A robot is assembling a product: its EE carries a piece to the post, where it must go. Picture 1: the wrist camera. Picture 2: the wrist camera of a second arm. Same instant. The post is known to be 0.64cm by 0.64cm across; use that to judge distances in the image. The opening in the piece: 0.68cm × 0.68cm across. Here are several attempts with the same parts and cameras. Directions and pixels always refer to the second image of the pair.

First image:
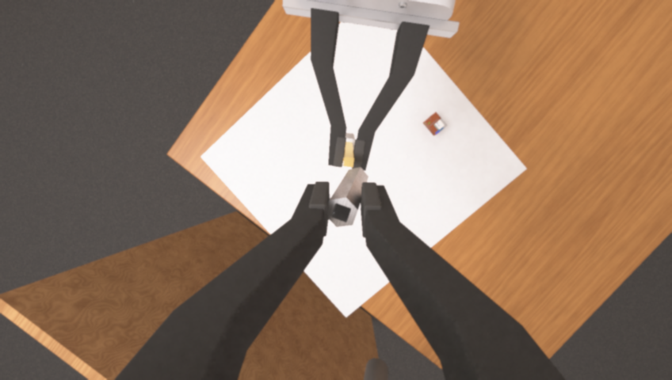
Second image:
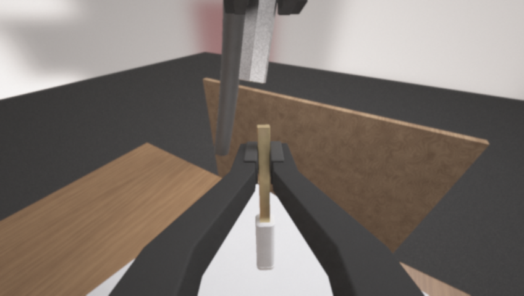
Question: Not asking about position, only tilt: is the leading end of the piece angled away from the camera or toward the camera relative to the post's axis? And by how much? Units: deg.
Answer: 0°

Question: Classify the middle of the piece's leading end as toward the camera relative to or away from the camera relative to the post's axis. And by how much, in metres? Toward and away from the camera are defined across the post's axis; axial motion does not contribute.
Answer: 0.0033 m away

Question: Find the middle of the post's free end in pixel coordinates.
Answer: (263, 126)

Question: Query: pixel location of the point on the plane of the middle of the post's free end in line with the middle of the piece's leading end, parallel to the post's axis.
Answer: (253, 124)

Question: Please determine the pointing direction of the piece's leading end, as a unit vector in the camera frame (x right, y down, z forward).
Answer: [-0.15, 0.93, 0.34]

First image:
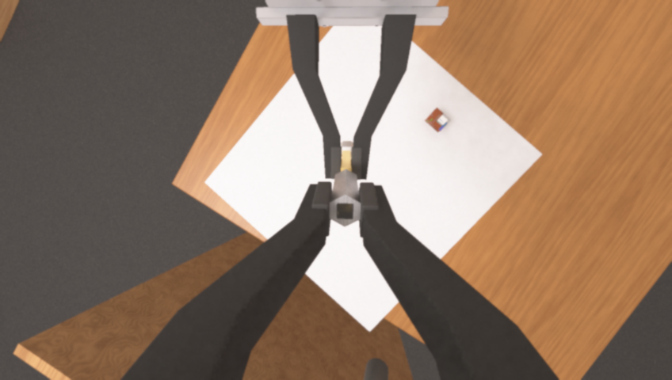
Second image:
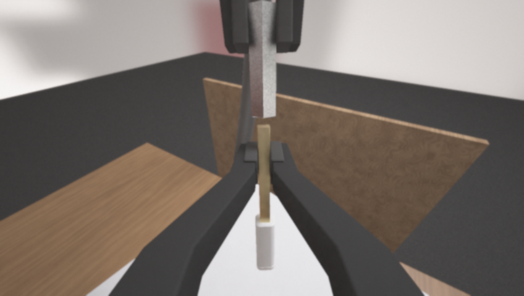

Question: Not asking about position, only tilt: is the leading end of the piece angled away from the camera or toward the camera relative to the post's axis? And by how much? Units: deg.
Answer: 2° away

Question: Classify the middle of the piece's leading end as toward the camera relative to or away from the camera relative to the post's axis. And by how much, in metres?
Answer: 0.0031 m away

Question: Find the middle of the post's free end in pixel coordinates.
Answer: (263, 126)

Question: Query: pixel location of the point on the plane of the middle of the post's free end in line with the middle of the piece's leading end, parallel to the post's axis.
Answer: (263, 124)

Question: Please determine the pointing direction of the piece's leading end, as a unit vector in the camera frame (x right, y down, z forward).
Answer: [0.02, 0.92, 0.38]

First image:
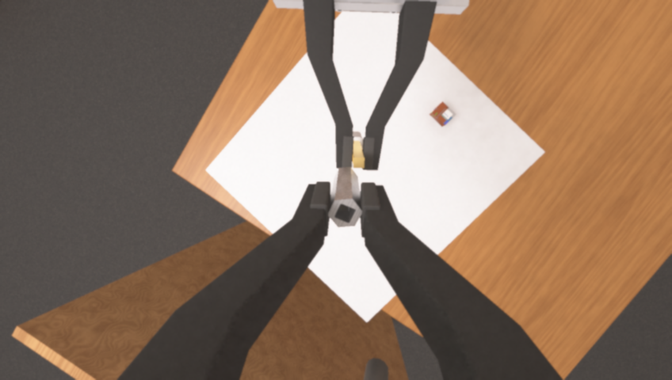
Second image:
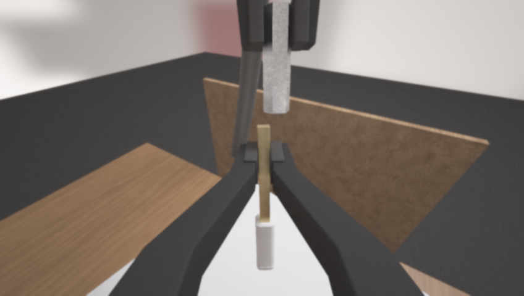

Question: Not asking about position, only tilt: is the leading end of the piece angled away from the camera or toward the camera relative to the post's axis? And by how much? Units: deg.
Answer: 0°

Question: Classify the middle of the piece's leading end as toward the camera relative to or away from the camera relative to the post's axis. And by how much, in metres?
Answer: 0.0076 m away

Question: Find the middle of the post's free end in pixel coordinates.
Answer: (263, 126)

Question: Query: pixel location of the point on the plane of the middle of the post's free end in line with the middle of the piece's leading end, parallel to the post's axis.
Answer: (276, 122)

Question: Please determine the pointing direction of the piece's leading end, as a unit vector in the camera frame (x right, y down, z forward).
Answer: [0.02, 0.94, 0.35]

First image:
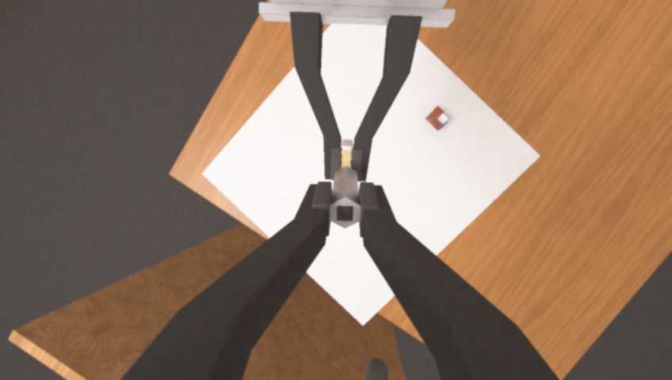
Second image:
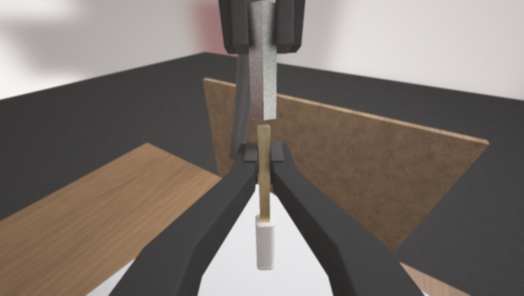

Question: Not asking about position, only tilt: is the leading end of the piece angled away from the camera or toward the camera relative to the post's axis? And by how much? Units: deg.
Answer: 0°

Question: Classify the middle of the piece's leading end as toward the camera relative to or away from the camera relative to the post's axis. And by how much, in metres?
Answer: 0.0000 m

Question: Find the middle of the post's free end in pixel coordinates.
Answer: (263, 126)

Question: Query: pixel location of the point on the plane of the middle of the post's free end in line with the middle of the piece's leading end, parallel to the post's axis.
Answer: (263, 126)

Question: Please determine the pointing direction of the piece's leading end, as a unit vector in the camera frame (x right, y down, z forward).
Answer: [0.02, 0.94, 0.35]

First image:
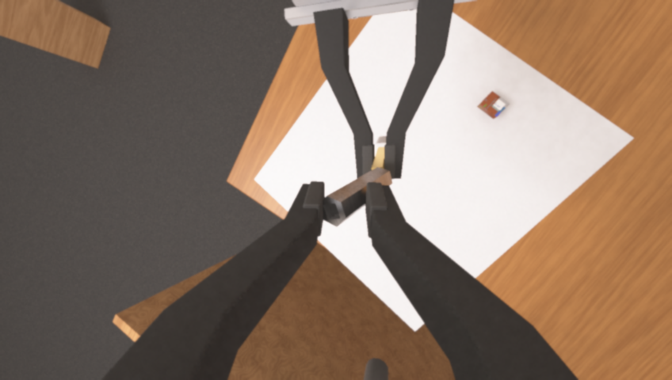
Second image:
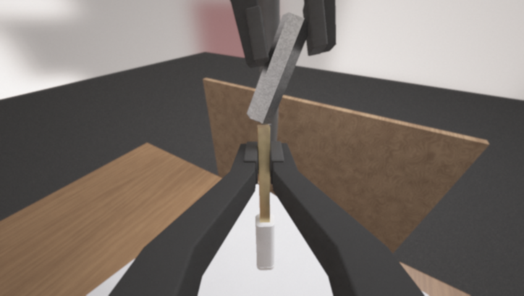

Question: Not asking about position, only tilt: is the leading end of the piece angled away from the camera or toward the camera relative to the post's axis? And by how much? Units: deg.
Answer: 0°

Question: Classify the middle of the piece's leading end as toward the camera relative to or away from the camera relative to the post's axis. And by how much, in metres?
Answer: 0.0025 m away

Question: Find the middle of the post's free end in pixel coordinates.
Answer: (263, 126)

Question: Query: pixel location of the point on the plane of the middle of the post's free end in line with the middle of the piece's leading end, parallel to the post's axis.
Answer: (258, 125)

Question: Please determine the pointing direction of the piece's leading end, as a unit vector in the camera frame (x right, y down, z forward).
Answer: [-0.36, 0.87, 0.33]
